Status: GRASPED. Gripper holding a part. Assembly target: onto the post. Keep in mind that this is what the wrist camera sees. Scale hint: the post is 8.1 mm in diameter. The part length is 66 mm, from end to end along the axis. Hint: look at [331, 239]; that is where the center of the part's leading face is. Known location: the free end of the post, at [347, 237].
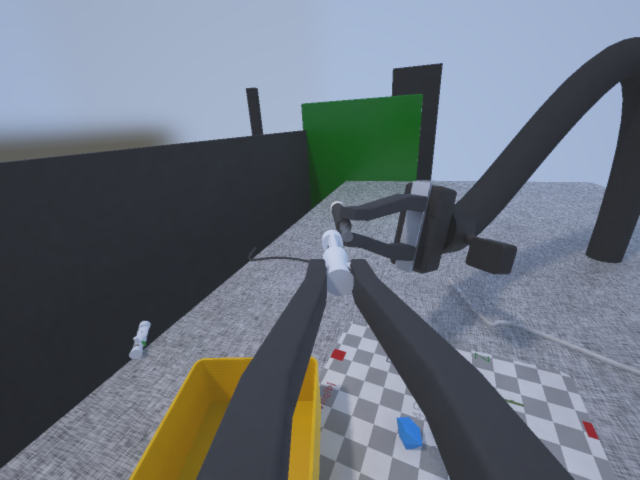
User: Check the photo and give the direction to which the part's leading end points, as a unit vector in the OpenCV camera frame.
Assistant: [-0.02, -0.33, 0.94]
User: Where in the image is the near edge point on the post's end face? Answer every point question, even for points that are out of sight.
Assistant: [346, 232]
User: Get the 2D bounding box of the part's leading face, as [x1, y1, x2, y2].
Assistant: [321, 229, 341, 248]
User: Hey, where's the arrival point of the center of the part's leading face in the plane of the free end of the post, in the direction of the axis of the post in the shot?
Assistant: [331, 238]
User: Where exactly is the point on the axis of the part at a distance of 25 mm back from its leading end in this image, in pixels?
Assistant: [334, 252]
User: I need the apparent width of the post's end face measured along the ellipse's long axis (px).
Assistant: 11
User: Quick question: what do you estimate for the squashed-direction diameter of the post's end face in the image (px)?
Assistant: 10
